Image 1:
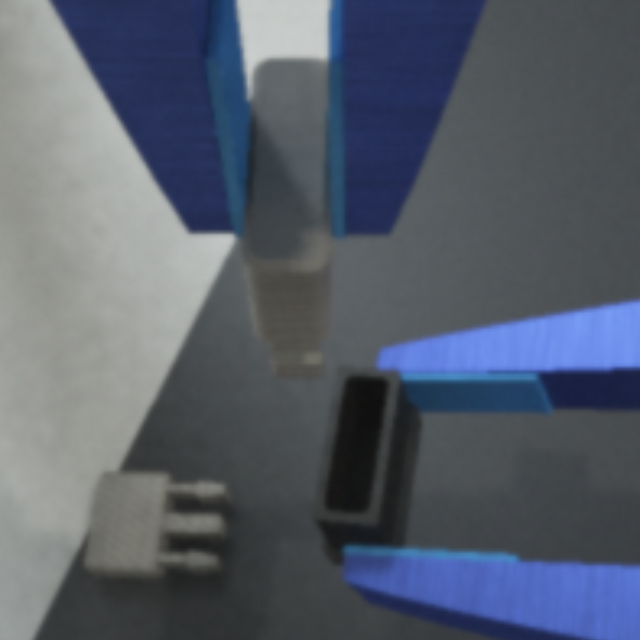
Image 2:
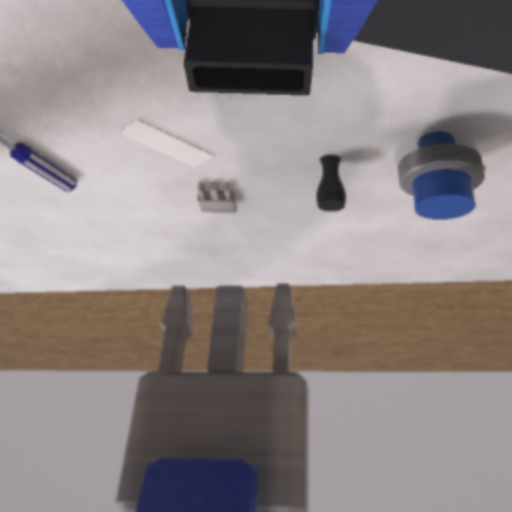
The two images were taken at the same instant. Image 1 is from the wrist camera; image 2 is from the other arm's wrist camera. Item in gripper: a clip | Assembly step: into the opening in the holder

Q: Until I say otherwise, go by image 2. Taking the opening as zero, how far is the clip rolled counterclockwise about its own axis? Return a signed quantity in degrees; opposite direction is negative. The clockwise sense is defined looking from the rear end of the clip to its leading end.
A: +7.7
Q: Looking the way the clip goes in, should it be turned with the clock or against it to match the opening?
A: With it
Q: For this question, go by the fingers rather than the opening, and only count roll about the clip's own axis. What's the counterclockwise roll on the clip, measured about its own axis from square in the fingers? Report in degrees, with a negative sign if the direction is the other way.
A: 0.0
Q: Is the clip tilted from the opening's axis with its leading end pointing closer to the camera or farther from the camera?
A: Farther
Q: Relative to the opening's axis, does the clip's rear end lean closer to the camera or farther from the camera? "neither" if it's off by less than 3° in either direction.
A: Closer
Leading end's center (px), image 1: [301, 305]
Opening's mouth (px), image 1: [356, 442]
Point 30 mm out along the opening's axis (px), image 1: [327, 371]
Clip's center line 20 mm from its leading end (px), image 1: [295, 232]
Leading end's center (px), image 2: [232, 292]
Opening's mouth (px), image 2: [248, 79]
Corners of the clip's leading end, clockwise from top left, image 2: [171, 285], [289, 283], [292, 299], [180, 301]
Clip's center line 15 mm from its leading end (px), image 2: [225, 371]
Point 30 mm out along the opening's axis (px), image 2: [240, 191]
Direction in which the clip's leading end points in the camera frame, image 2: [0.05, -0.77, 0.64]
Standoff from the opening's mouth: 52 mm
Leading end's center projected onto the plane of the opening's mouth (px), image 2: [248, 78]
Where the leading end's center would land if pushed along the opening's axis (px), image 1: [357, 442]
